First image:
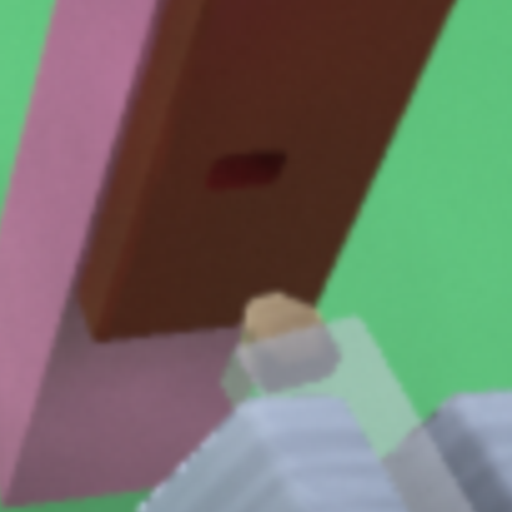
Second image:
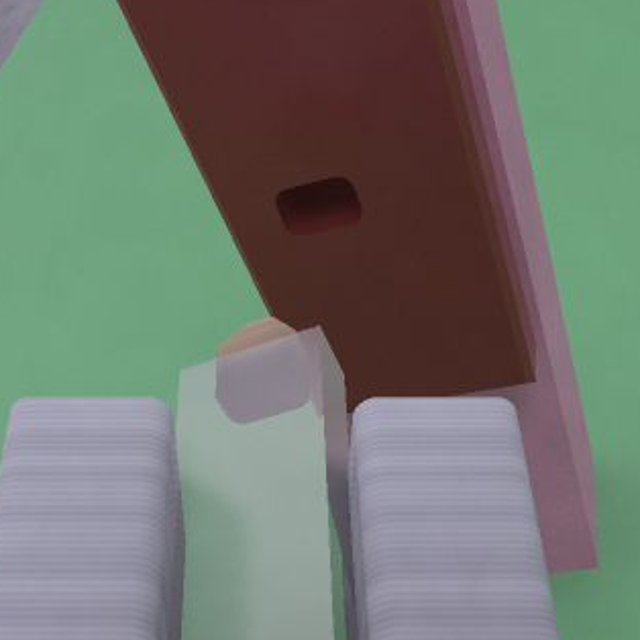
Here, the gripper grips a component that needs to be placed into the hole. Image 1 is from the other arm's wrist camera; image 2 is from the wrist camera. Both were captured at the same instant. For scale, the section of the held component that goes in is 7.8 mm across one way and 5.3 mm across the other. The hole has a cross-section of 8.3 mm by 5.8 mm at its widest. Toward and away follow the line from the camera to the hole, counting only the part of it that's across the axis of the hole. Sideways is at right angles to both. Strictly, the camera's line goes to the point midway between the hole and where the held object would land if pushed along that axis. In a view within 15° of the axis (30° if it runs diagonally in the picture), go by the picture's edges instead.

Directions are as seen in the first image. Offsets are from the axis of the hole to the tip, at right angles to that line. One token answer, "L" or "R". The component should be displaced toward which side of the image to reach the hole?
R
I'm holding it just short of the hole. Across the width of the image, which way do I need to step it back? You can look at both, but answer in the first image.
To the right.
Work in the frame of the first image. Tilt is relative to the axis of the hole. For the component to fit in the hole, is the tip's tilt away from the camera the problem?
No
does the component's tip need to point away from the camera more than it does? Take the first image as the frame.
yes
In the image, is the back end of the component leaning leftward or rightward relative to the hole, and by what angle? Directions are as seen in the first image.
Rightward, 6.1°
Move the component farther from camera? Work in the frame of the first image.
Yes
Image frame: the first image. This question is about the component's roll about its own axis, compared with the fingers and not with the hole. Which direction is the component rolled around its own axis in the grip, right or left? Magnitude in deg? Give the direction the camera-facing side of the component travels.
Left, 23.3 degrees
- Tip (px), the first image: (263, 302)
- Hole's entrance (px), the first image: (245, 170)
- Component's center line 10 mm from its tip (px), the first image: (308, 384)
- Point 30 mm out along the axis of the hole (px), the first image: (346, 408)
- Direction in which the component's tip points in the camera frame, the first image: [-0.32, -0.78, 0.54]
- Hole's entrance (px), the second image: (318, 207)
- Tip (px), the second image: (262, 329)
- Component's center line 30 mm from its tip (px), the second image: (262, 597)
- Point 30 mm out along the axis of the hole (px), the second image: (280, 428)
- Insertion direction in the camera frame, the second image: [0.14, -0.81, 0.57]
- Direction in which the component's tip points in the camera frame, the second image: [0.00, -0.81, 0.59]
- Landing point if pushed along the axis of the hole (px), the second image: (284, 217)
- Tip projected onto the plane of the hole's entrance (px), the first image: (211, 175)
